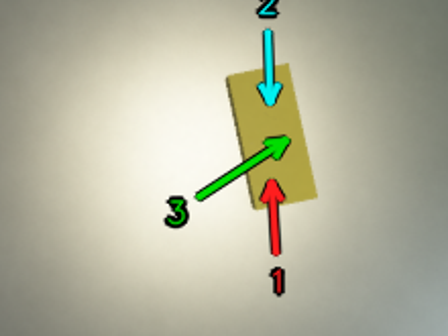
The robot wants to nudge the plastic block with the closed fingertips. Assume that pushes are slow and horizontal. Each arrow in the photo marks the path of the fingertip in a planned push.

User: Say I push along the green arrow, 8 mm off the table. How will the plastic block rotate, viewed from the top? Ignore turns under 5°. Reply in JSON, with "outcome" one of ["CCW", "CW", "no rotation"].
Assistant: {"outcome": "CCW"}
